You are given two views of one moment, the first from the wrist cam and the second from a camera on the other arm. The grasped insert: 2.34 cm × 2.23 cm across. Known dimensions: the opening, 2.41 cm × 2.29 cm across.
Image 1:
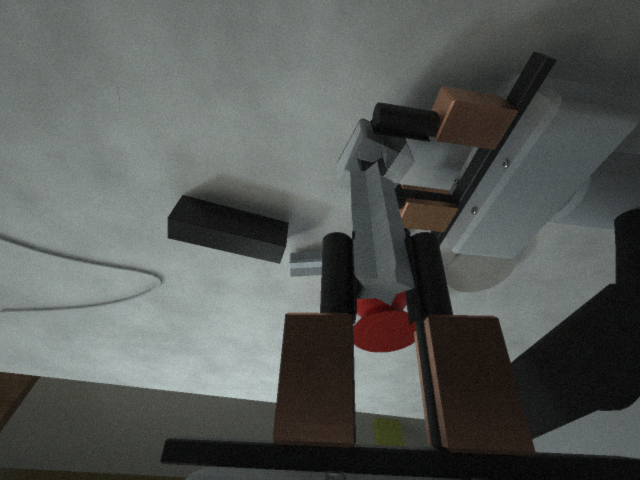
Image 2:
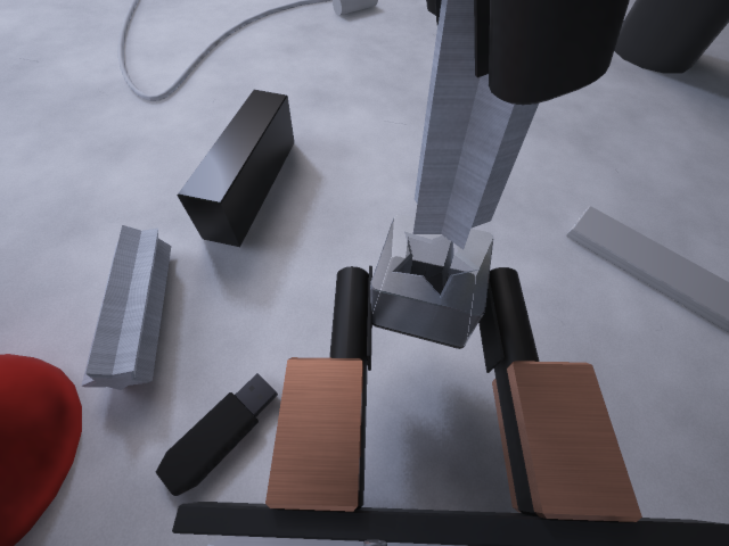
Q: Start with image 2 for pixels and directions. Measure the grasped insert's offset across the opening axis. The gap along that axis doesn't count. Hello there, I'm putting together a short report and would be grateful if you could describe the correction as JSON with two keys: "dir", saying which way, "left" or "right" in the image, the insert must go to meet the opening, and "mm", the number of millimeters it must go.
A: {"dir": "left", "mm": 0.8}
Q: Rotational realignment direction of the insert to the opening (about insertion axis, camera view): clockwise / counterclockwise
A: clockwise
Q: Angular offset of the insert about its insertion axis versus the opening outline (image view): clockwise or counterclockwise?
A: counterclockwise
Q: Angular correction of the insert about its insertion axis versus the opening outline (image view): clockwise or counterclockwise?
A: clockwise
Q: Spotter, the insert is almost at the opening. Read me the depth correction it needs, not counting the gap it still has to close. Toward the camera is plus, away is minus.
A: +5.5 mm
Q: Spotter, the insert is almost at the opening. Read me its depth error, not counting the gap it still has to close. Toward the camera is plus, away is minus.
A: -5.5 mm
